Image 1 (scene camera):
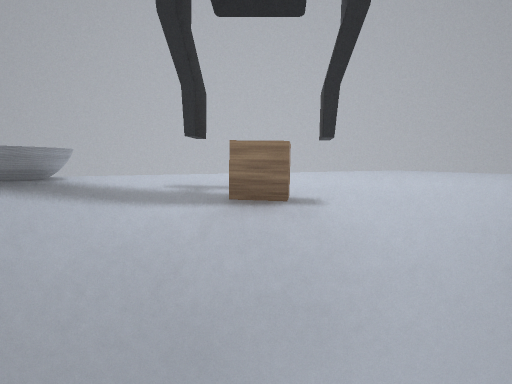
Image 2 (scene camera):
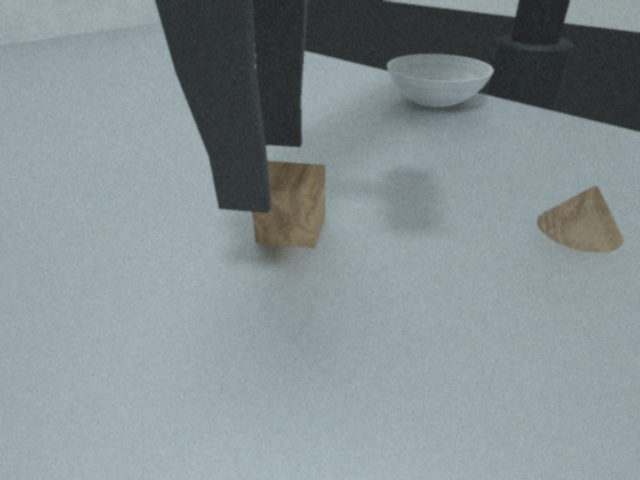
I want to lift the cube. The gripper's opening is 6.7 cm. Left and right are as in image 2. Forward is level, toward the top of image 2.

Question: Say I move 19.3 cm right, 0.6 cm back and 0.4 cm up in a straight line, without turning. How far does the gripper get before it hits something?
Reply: All the way
